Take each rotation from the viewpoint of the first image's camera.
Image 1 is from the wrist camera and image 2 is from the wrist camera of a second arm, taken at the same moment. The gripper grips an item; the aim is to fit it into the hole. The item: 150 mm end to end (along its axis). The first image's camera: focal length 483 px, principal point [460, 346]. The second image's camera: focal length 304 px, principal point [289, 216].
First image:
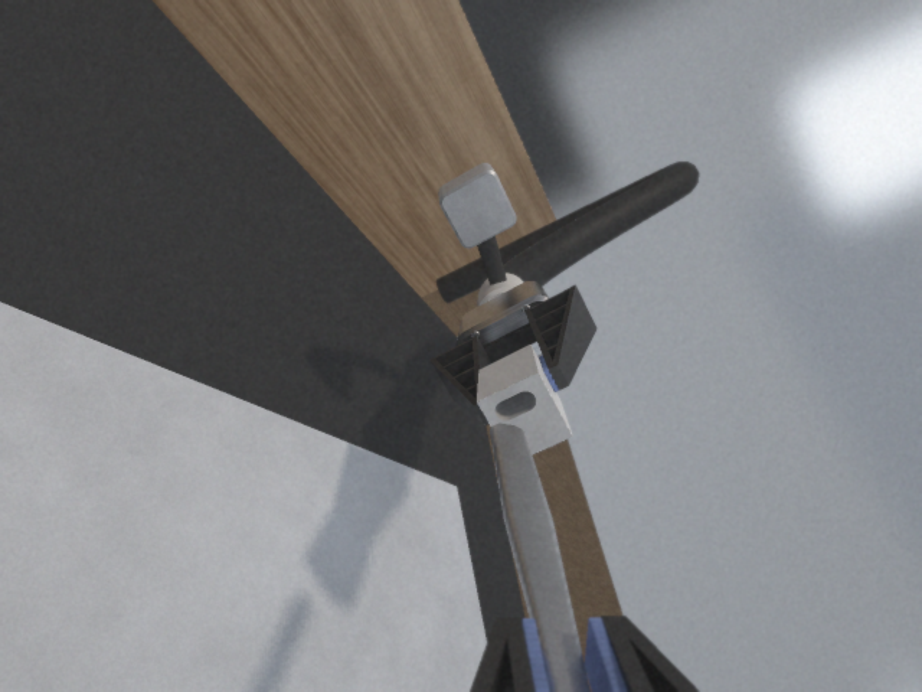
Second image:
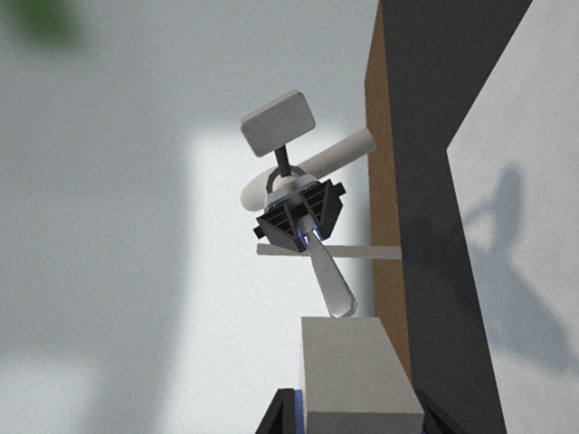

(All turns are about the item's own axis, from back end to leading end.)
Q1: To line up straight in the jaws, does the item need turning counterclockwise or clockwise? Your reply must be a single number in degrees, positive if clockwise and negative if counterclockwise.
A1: -10
